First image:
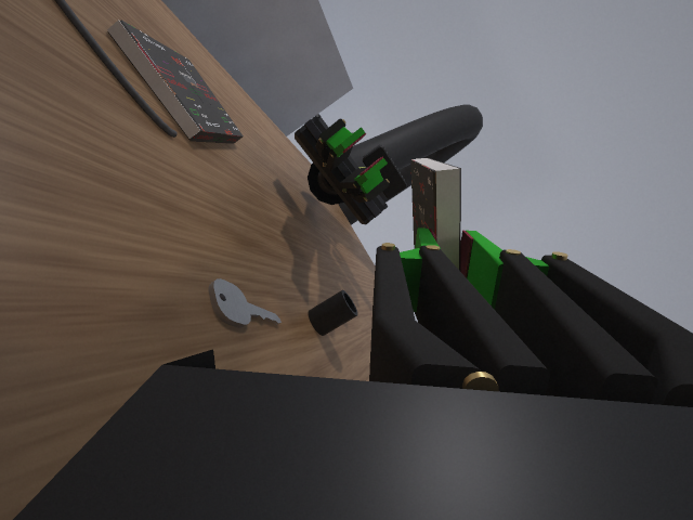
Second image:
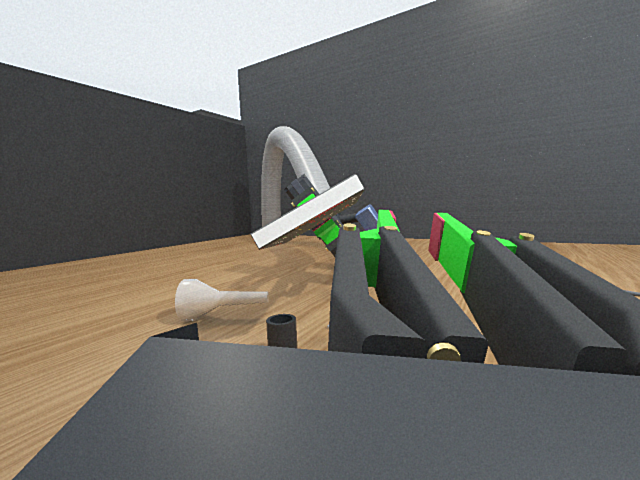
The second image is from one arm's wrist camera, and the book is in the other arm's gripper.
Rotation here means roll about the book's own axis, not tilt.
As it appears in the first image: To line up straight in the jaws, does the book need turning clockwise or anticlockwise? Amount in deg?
7.6° clockwise

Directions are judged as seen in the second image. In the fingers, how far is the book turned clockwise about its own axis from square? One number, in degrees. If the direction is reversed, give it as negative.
+7.6

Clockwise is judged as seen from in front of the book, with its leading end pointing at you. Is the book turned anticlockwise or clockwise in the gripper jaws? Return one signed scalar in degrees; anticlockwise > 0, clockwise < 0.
-7.6

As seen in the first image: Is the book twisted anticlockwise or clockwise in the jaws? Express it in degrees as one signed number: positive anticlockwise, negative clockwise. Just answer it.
+7.6
